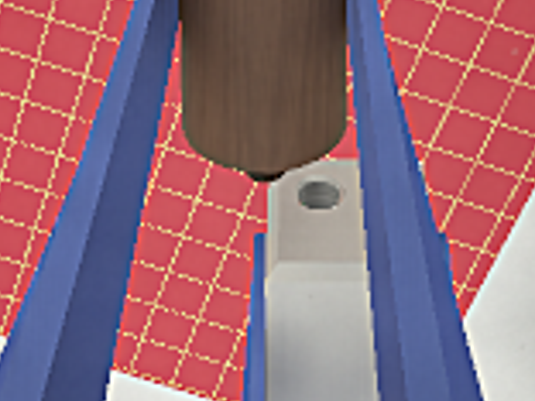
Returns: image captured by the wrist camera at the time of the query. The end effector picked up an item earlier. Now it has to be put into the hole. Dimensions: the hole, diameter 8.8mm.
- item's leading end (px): (265, 169)
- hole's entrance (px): (319, 191)
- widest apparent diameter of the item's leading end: 41 px
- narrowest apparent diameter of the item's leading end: 27 px
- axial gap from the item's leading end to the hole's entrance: 18.4 mm
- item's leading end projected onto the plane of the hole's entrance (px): (266, 245)
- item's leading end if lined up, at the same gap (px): (320, 119)
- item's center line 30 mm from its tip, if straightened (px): (263, 31)
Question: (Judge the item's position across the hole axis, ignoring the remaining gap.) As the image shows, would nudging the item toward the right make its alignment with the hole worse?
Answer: No
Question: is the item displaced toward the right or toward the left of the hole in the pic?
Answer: toward the left
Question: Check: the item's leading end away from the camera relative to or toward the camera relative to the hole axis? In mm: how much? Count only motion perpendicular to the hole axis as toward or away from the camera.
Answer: toward, 15.2 mm
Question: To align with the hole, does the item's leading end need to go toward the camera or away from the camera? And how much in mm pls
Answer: away, 15.2 mm
